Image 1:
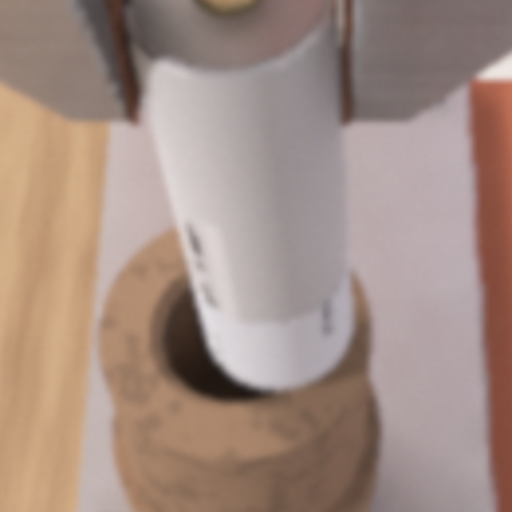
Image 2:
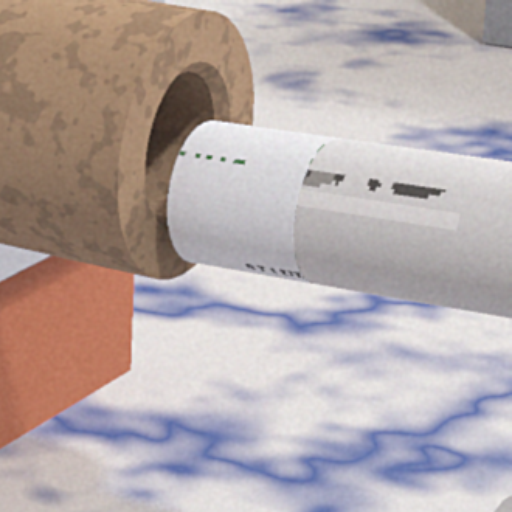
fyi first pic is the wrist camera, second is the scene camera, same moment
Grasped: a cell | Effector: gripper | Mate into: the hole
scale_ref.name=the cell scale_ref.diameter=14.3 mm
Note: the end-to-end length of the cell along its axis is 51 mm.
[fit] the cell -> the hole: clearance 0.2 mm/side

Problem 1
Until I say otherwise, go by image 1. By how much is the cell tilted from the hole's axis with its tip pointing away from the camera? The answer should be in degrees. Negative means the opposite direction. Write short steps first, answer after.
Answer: Tip at [279, 323]
30 mm back along its center line: [254, 156]
If it were straight, that would be at [270, 154]
The difference has a component of 0.1 px away from the camera
At about 10.69 px/mm, that's 0.1 / 10.69 = 0.0 mm
Its tail end leans asin(0.0 / 30) = 0° that way
So: 0
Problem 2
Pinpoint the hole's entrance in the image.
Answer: [235, 330]
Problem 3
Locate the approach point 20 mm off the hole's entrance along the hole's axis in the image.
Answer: [223, 228]
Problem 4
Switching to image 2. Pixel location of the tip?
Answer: [200, 191]
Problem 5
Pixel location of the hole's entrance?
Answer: [188, 146]
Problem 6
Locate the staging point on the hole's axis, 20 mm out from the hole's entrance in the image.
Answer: [371, 181]
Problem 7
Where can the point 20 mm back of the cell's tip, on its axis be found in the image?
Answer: [383, 220]
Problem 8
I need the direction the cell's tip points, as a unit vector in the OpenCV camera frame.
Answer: [-0.80, -0.18, 0.57]
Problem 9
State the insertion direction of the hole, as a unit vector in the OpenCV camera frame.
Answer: [-0.80, -0.22, 0.55]
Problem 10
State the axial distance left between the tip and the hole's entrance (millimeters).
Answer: 1.5
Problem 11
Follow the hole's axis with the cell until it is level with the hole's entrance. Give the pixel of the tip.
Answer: [186, 188]
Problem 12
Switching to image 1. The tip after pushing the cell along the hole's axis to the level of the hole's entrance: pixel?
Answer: [280, 330]
